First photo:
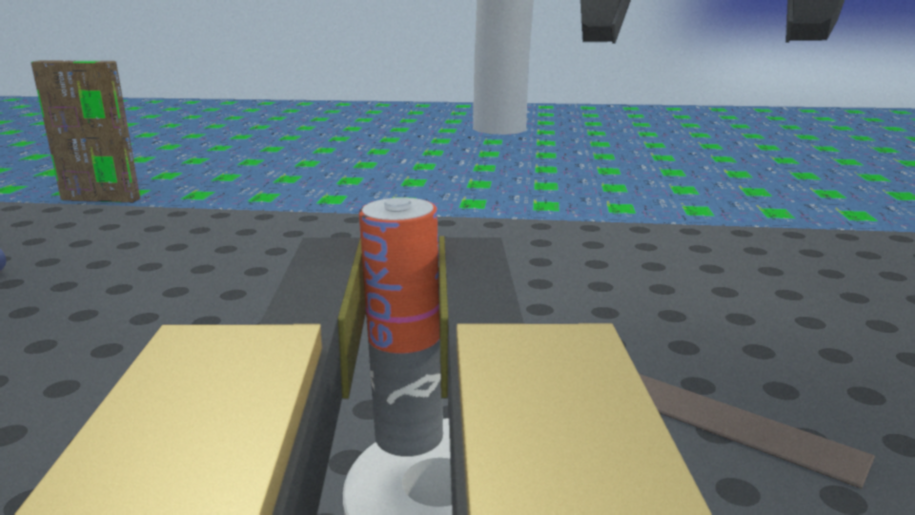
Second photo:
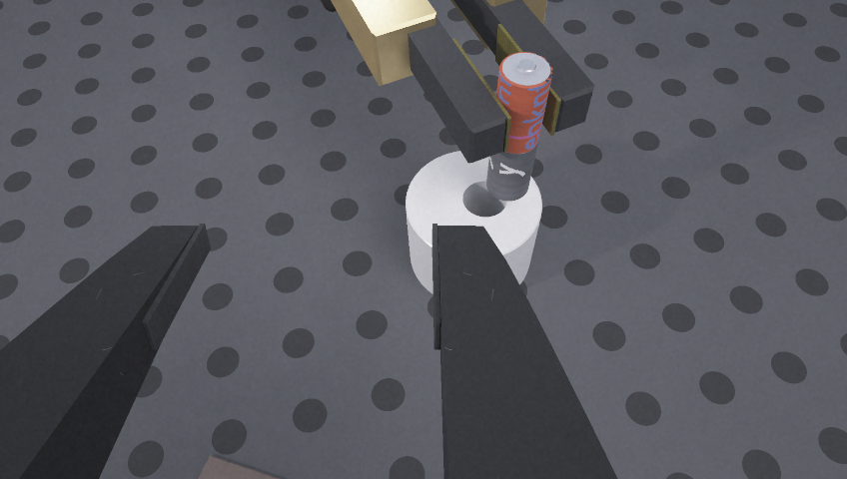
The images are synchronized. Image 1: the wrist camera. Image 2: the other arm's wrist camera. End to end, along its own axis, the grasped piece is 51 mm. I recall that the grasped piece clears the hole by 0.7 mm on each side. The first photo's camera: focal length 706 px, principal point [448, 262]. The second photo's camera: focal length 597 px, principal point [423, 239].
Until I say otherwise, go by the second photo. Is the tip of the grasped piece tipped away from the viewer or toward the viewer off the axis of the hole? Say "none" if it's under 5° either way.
none
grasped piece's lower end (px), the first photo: [409, 436]
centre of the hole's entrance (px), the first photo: [439, 480]
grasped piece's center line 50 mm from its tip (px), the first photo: [397, 208]
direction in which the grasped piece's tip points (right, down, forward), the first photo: [0.02, 0.93, 0.37]
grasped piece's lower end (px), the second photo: [507, 184]
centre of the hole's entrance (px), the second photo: [484, 198]
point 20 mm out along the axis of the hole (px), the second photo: [488, 161]
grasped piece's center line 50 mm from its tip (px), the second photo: [526, 68]
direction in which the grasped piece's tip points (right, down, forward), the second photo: [0.02, 0.55, 0.84]
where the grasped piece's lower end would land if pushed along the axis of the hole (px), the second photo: [505, 200]
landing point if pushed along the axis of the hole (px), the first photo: [410, 470]
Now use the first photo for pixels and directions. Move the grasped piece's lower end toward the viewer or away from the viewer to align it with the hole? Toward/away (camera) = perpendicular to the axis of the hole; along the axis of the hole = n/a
toward
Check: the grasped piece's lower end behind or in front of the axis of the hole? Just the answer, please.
behind
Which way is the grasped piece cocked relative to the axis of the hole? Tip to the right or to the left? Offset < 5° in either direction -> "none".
none
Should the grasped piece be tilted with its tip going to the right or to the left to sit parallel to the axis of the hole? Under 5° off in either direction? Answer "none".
none
